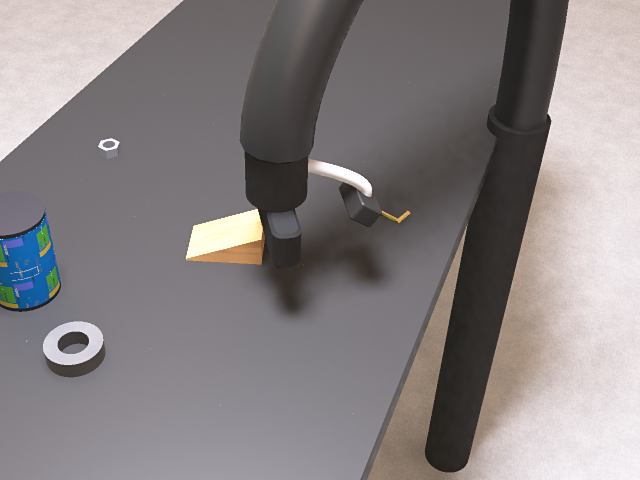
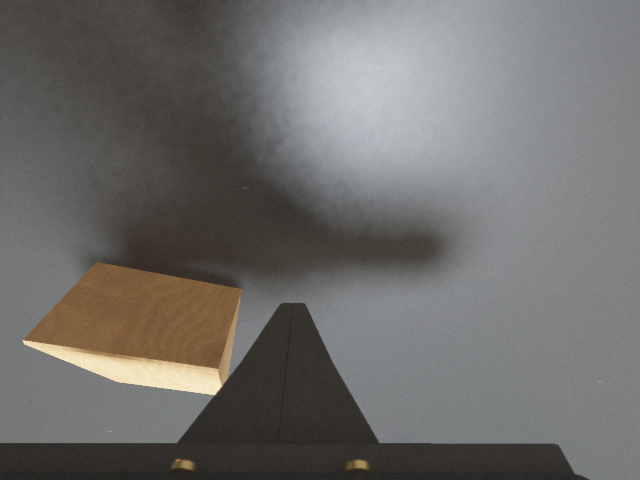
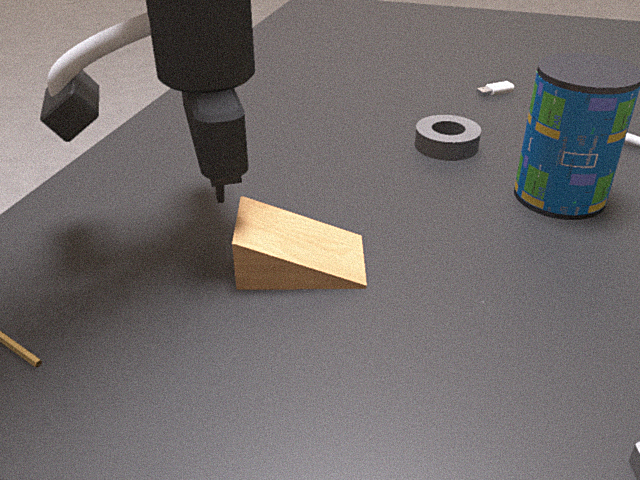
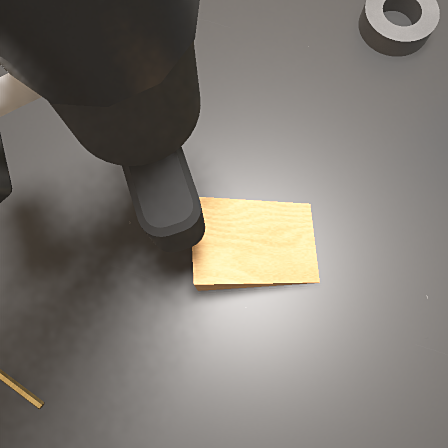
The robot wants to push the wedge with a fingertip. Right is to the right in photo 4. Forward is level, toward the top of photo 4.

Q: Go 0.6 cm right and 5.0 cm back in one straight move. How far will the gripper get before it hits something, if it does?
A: All the way
